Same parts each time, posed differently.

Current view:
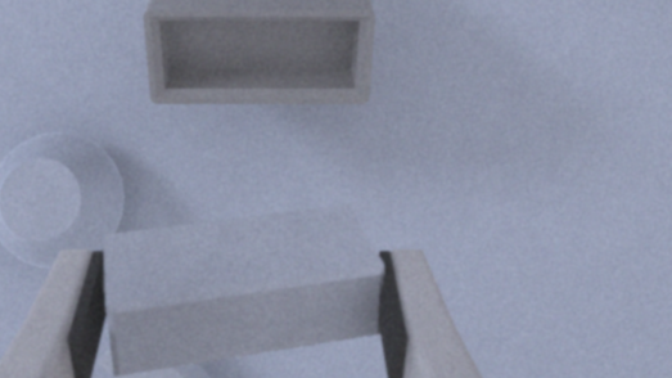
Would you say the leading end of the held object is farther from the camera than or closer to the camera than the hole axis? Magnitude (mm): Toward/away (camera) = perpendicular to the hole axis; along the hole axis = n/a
Farther, 6 mm

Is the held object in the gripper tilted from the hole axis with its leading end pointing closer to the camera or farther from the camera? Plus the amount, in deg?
Farther, 6.7°
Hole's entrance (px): (259, 59)
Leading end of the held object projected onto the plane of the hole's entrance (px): (241, 78)
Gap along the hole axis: 66 mm

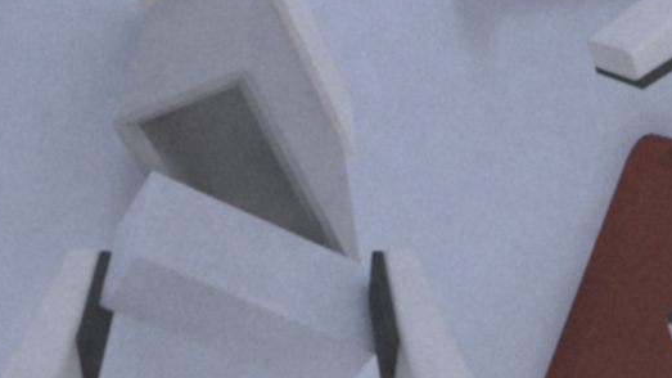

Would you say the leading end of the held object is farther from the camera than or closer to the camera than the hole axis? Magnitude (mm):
Farther, 4 mm

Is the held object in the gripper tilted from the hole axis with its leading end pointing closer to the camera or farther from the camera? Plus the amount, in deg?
0.0°
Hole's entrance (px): (247, 215)
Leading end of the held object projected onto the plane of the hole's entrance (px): (246, 230)
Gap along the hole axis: 4 mm

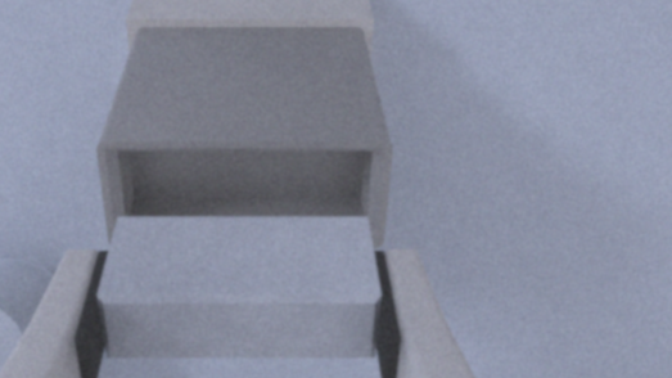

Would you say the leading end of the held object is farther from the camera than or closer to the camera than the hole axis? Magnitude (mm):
0 mm

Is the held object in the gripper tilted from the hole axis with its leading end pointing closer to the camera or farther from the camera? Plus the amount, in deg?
0.0°
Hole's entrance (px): (245, 197)
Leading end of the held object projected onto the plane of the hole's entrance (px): (245, 197)
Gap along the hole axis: 14 mm

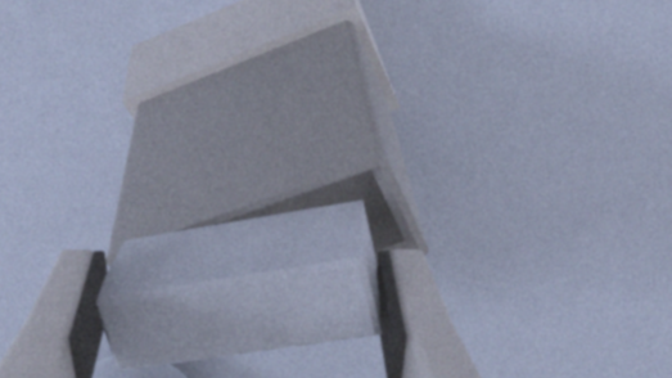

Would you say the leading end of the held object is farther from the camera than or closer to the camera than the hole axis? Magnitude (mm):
Closer, 4 mm

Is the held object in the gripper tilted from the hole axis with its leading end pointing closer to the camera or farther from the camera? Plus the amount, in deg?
Farther, 14.7°
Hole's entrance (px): (267, 256)
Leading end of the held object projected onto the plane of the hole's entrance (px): (250, 239)
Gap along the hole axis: 3 mm

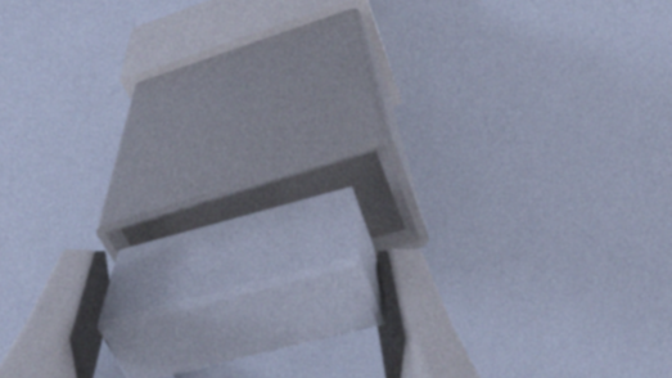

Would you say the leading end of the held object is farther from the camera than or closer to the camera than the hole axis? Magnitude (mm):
Farther, 1 mm

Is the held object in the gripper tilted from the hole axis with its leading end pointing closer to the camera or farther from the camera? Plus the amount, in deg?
Farther, 5.2°
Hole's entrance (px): (263, 236)
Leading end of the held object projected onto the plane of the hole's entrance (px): (246, 240)
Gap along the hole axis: 2 mm
